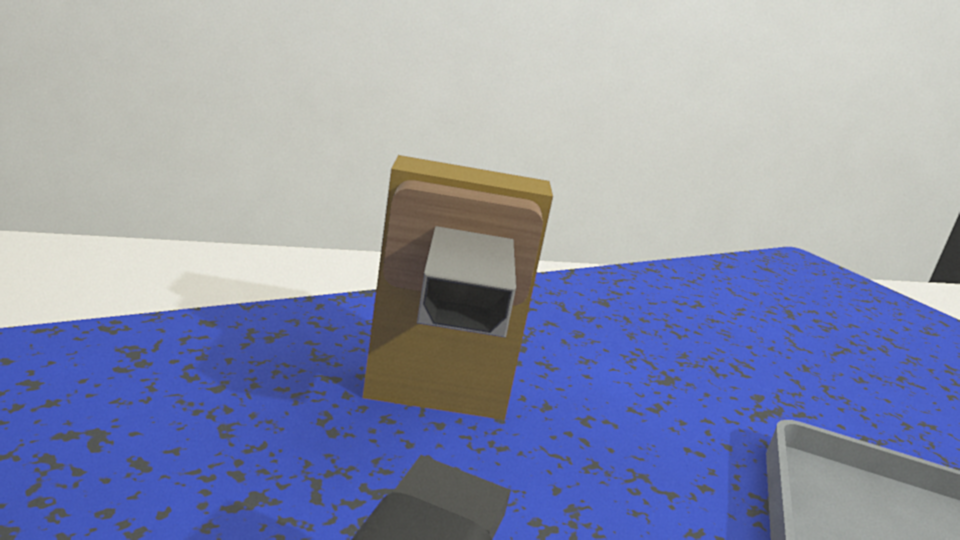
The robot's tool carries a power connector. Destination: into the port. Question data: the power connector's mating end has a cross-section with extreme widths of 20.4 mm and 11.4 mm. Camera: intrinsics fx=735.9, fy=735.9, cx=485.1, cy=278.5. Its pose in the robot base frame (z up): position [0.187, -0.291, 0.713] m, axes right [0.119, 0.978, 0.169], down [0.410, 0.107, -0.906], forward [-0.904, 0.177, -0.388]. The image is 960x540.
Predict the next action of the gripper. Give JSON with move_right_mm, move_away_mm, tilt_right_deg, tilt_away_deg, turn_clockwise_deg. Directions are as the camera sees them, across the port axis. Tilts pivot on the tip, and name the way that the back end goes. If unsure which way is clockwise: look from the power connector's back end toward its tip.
{"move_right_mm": -2.4, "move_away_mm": -21.7, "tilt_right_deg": 19, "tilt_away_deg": 0, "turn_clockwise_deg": -1}

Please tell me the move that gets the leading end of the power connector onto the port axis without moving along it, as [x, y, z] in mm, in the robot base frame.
[-0.6, -4.3, 21.4]

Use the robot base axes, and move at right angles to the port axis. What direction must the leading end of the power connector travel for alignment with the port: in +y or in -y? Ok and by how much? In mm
-y, 4.3 mm

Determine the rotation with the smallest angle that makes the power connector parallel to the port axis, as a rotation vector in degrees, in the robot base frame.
[0, -1, 19]

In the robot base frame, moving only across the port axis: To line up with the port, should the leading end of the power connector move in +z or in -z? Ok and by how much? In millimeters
+z, 21.4 mm

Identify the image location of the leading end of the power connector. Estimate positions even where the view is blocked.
(461,492)

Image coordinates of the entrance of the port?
(465,306)

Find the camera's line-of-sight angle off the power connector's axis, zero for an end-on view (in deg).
42°

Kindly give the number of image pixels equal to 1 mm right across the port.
3.9

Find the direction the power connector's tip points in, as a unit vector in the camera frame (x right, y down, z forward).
[0.34, -0.34, 0.88]

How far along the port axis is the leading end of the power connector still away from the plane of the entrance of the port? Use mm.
45.5 mm

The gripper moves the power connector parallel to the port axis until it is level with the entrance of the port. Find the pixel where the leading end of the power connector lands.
(469,380)
